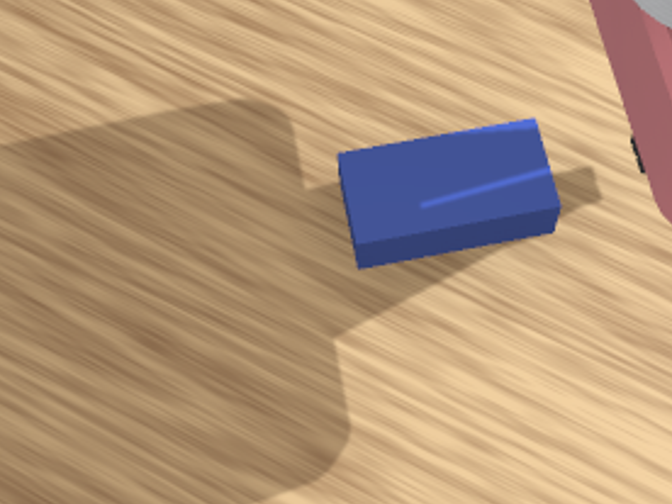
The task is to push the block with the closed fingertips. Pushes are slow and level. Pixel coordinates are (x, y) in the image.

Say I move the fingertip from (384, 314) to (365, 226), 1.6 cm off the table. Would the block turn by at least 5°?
Yes.

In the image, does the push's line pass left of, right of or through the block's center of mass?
Left of it

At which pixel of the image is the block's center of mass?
(447, 193)
